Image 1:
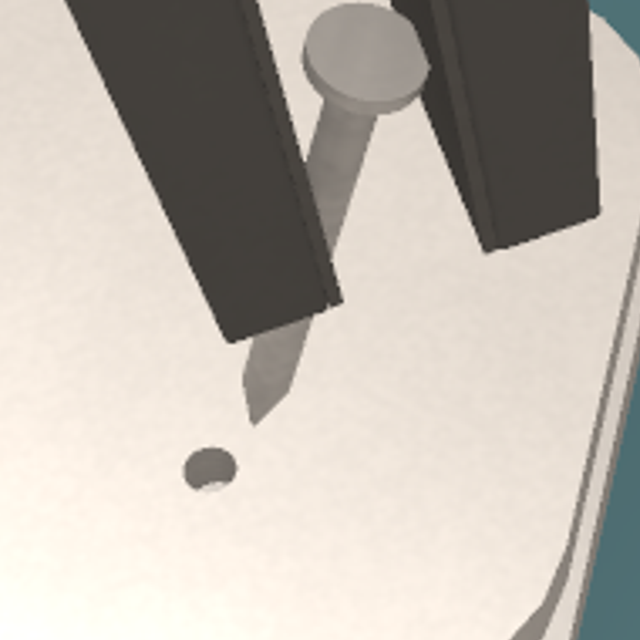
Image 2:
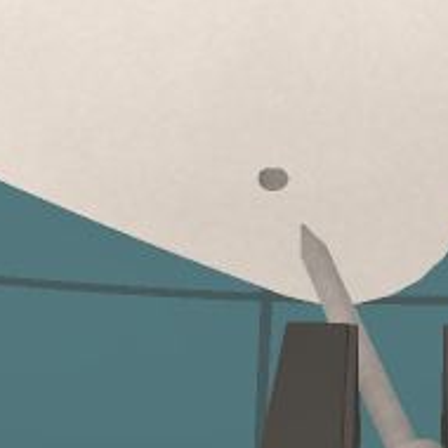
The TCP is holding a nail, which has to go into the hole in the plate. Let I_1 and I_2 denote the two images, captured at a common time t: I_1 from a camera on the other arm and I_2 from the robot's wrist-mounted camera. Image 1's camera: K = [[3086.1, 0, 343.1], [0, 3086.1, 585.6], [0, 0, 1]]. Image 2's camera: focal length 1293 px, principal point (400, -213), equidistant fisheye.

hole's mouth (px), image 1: (209, 469)
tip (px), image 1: (253, 422)
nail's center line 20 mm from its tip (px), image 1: (323, 197)
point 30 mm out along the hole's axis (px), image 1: (138, 125)
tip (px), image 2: (302, 225)
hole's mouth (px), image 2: (273, 179)
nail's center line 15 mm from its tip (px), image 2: (351, 335)
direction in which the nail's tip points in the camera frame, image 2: [-0.34, -0.39, 0.86]
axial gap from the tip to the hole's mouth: 5.6 mm
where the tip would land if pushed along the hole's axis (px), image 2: (301, 190)
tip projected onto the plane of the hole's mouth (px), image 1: (264, 478)
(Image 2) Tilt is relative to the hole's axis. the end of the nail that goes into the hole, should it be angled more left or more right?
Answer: right
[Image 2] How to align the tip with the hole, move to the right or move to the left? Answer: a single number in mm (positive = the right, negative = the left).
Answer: -2.7
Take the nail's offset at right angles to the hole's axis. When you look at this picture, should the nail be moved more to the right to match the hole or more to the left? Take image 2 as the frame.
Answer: left
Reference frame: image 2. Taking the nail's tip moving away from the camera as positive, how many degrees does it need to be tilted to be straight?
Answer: 4°
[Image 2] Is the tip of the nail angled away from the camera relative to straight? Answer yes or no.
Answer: no
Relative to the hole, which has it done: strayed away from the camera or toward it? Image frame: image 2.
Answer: away
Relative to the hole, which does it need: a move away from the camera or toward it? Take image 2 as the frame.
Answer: toward
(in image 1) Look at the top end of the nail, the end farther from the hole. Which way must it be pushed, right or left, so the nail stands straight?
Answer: Left
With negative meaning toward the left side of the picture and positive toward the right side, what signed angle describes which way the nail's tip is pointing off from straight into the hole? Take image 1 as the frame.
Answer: -15°
